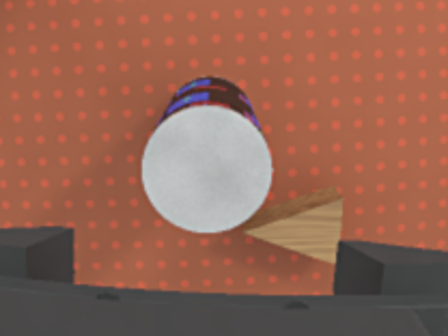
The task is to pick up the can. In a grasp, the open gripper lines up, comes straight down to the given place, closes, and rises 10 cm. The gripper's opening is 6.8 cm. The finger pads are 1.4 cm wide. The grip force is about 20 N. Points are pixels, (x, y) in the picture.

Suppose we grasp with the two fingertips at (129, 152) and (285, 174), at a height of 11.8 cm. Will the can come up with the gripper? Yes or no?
Yes
